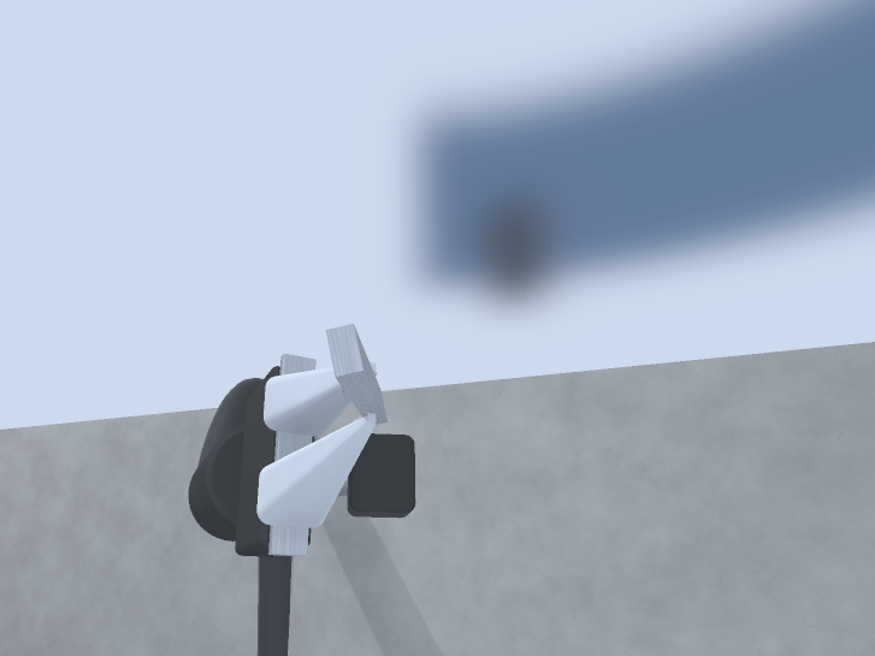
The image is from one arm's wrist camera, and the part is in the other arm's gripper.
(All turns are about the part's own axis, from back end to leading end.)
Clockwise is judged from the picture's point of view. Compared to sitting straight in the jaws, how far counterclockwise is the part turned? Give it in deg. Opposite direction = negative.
11.5
